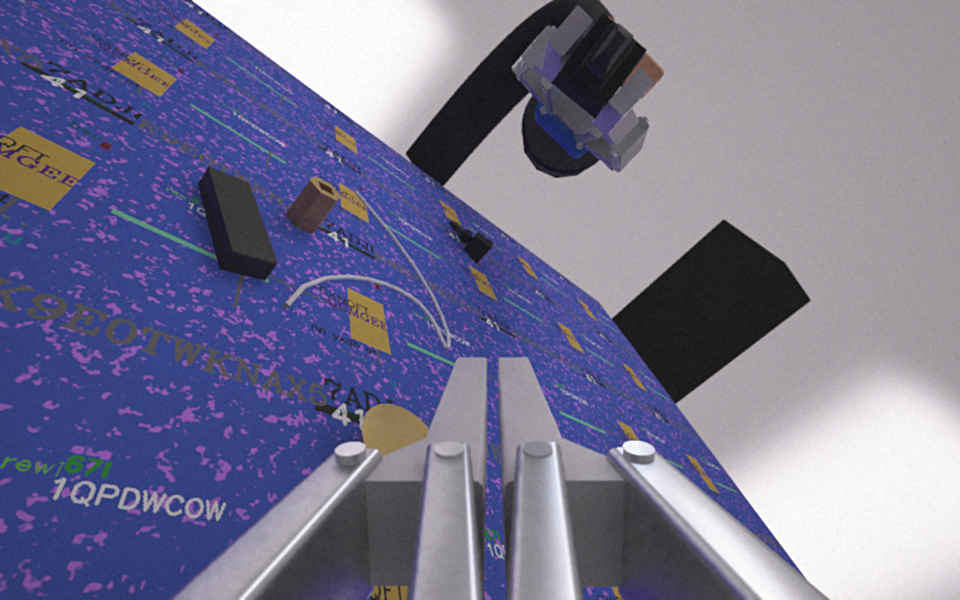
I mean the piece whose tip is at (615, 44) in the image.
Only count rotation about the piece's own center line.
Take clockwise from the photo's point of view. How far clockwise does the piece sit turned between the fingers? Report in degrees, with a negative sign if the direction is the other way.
-5
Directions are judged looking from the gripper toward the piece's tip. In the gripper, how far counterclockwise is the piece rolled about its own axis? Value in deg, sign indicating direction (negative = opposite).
-5
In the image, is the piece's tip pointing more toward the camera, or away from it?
Toward
